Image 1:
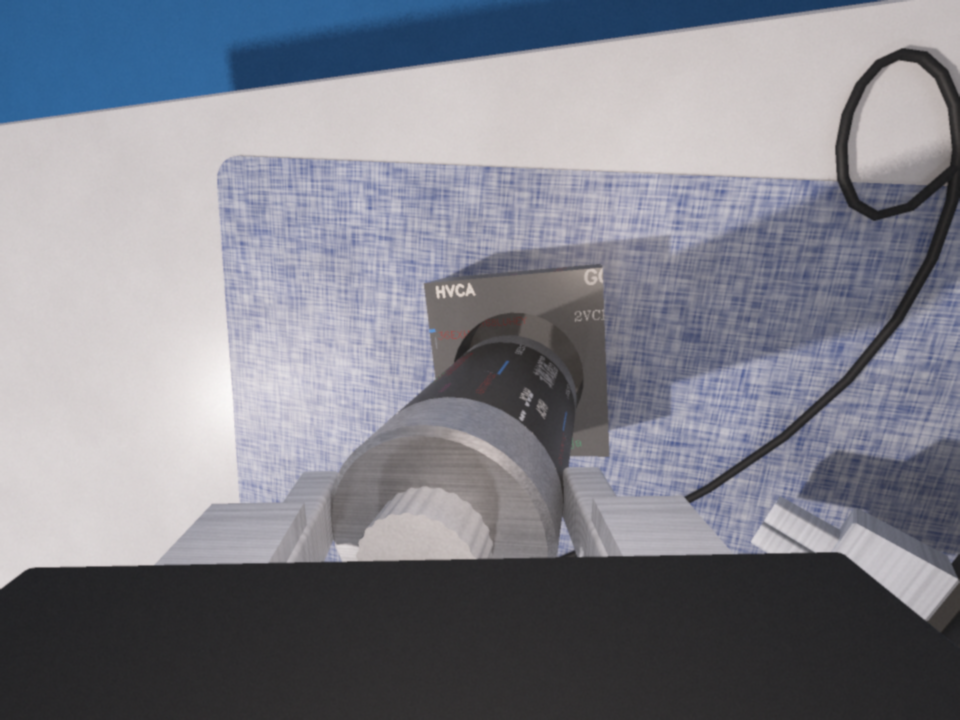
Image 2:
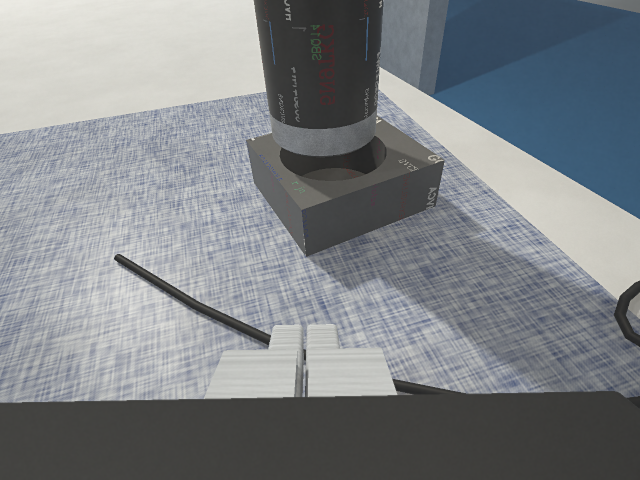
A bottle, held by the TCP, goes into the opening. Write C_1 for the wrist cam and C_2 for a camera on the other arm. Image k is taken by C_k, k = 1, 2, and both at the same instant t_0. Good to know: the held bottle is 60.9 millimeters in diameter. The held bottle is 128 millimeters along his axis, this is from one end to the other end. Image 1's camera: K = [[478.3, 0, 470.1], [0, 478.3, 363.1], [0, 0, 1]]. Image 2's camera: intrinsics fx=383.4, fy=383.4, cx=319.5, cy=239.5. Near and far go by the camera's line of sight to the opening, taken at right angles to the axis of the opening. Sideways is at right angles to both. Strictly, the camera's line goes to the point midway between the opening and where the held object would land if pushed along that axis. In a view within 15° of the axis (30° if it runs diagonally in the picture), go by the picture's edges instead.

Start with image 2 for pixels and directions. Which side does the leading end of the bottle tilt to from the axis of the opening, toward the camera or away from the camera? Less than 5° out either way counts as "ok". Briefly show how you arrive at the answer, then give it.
If it were straight, the bottle would be seen about 63° from end-on
It's seen about 63° from end-on
Its back end leans 63 - 63 = 0°
Final answer: ok

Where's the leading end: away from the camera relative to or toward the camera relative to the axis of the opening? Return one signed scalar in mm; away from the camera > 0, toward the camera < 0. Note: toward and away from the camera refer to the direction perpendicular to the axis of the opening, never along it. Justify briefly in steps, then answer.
Image 2: leading end at [324, 132], opening at [332, 150]
Image 1: leading end at [511, 397], opening at [516, 378]
Let g be the gap along the axis, d the offset away from image 2's camera, and s the offset to the right in image 2
s ≈ -5.0 mm
In image 2 it looks 10.8 mm out along the axis: 0.87 g + 0.49 d + 0.01 s = 10.8
In image 1 it looks 2.7 mm across the axis (right is positive): -0.99 d - 0.1 s = 2.7
Solving: g = 13.7 mm, d = -2.2 mm
Final answer: -2.2
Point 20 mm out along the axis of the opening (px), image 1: [509, 390]
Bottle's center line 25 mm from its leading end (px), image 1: [501, 415]
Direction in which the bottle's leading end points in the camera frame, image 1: [0.25, -0.25, 0.94]
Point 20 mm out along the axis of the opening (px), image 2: [332, 120]
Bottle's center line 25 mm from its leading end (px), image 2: [322, 90]
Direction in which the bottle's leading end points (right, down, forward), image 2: [0.04, 0.74, 0.68]
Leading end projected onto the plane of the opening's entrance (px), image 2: [324, 153]
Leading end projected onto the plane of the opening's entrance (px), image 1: [516, 388]
